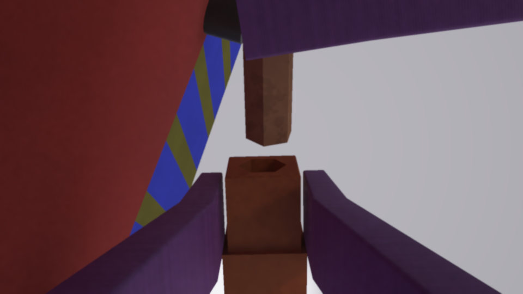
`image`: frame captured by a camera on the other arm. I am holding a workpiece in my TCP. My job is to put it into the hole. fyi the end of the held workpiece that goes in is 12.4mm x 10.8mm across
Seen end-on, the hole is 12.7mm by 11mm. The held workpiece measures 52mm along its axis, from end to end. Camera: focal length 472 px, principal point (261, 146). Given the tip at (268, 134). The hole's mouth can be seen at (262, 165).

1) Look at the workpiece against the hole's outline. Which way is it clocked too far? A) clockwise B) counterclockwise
B
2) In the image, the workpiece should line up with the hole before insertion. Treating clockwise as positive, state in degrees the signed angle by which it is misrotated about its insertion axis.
-17°
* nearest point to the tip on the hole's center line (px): (261, 134)
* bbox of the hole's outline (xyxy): [239, 158, 285, 172]
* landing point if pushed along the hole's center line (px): (269, 165)
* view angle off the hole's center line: 71 degrees
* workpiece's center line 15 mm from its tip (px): (268, 80)
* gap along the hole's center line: 8.3 mm
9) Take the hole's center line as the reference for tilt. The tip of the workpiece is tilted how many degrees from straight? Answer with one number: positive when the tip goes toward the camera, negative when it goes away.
-15°
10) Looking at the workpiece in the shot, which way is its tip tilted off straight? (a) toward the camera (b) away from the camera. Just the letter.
b
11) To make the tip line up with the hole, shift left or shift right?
left
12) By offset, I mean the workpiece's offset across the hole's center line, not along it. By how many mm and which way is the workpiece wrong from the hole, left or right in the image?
1.8 mm right
